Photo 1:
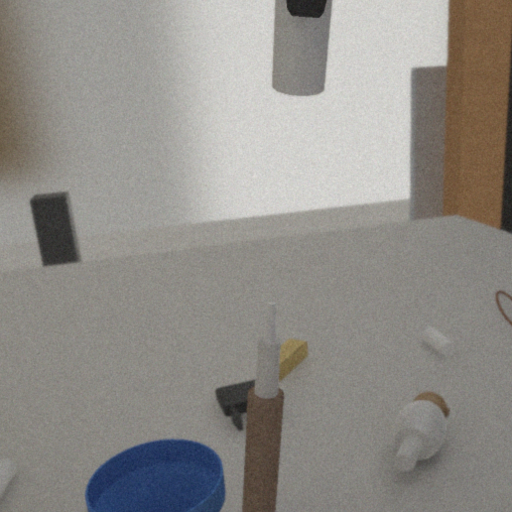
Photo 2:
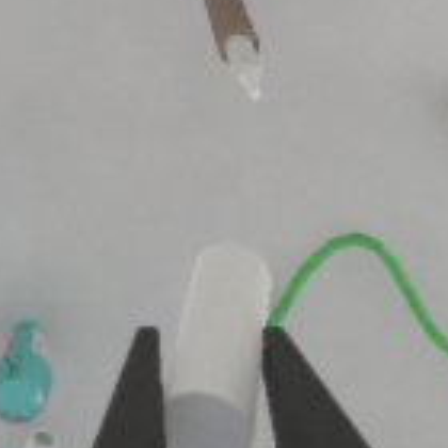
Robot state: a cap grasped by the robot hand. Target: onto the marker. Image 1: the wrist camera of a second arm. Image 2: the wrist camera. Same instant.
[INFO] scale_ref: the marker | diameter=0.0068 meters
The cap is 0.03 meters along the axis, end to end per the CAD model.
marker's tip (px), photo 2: (255, 95)
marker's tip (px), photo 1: (271, 303)
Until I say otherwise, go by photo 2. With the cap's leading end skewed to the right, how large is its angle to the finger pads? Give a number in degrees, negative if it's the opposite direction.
13
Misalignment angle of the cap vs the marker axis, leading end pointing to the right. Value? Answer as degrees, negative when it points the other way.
13
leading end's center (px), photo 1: (298, 88)
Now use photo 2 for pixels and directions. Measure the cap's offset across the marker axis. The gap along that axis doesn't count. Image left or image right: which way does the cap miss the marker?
Image left
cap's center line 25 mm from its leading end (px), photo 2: (209, 401)
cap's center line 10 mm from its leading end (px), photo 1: (301, 39)
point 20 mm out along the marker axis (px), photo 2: (271, 140)
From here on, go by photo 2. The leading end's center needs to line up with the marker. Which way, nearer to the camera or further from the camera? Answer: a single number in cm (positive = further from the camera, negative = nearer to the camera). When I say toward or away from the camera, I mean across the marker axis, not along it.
0.0
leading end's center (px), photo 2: (232, 274)
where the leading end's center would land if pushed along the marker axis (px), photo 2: (201, 110)
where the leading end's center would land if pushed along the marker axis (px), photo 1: (281, 322)
